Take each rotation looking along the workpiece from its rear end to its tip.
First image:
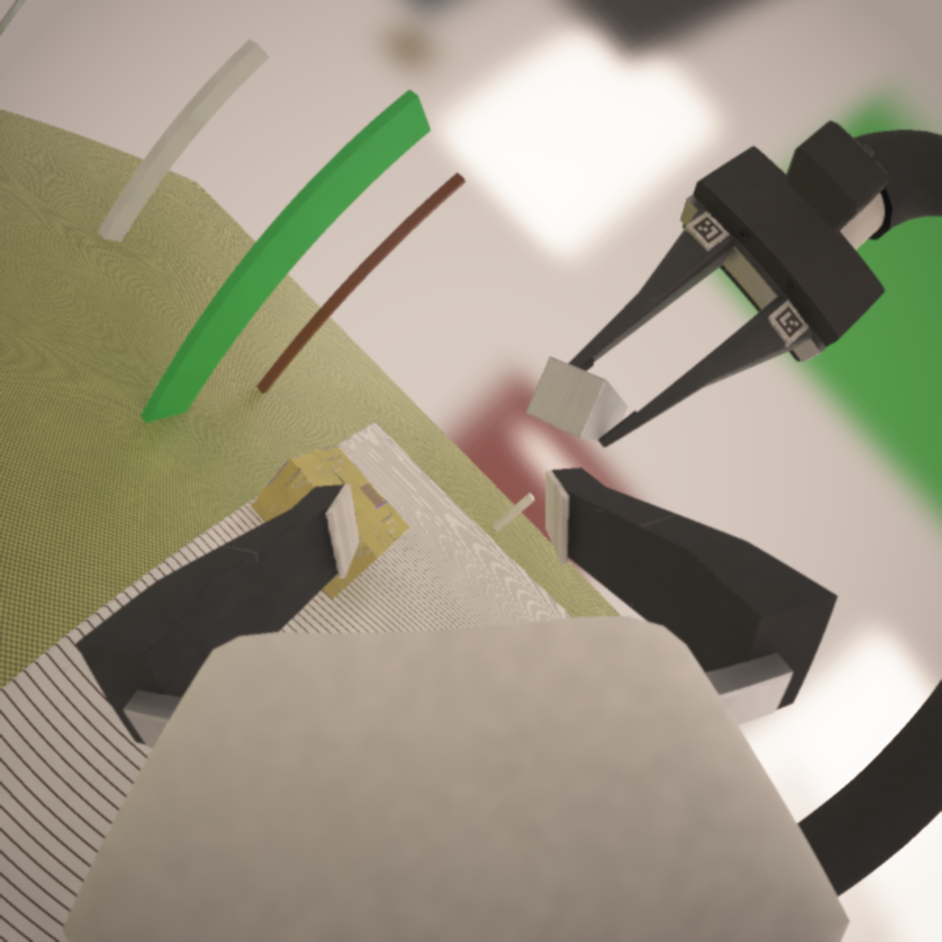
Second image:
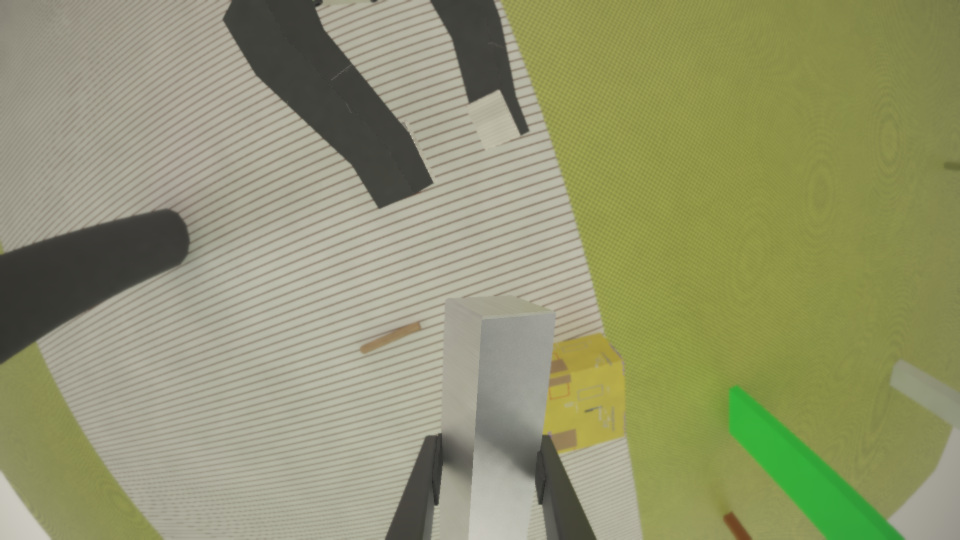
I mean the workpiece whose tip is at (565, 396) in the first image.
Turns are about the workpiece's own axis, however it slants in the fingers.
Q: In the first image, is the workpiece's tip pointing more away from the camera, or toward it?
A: toward

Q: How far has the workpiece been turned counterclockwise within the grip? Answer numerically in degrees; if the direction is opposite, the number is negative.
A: -28

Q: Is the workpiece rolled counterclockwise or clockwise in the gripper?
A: clockwise
